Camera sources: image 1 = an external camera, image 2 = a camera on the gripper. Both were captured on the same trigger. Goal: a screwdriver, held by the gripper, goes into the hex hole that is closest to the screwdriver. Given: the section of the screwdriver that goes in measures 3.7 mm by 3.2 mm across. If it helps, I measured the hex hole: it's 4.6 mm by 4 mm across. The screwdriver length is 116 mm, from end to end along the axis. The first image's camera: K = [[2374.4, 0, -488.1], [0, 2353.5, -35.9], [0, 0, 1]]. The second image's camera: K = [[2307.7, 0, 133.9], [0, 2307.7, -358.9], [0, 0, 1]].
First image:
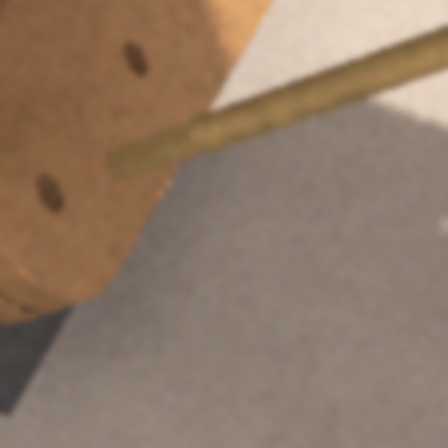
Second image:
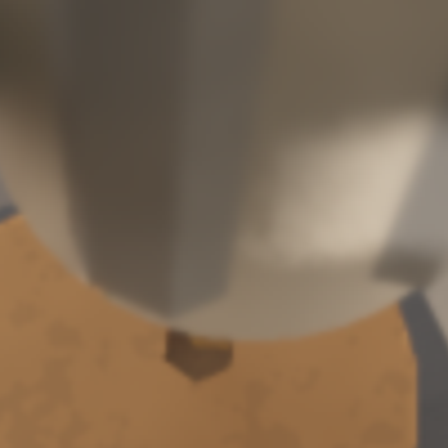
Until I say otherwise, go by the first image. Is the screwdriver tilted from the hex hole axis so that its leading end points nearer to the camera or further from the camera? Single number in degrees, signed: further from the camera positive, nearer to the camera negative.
2
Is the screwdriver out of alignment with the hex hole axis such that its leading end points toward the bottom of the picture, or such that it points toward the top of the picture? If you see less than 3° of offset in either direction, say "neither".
neither
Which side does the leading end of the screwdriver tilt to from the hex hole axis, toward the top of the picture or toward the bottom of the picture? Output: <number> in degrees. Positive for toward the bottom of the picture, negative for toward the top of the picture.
-1
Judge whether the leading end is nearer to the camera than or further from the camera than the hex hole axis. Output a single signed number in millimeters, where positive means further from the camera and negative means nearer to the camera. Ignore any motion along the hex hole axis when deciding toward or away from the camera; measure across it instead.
-0.9
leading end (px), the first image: (114, 166)
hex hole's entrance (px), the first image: (49, 192)
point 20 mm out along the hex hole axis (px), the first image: (223, 126)
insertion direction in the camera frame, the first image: [-0.65, 0.37, 0.66]
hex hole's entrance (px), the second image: (199, 343)
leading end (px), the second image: (212, 319)
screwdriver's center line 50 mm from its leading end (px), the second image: (252, 33)
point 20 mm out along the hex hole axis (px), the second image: (192, 273)
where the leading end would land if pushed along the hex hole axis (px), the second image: (214, 346)
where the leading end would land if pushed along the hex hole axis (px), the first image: (44, 192)
